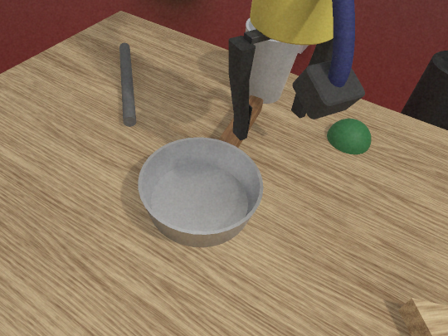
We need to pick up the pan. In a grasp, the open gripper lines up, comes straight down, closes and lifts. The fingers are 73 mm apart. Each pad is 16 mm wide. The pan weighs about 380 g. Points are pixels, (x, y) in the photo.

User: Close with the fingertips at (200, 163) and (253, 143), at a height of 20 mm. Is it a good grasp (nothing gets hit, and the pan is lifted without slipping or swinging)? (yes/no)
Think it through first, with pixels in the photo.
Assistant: Way in: clear.
The fingers overlap it by 17 mm from their tips.
Width at the pads: 35 mm
Once gripped, the pads press on it about 20° from head-on.
Weight: about 380 g
Center of mass: (203, 188), 57 mm horizontally from the middle of where it's gripped
That's more twist than the pads can resist.
Answer: no
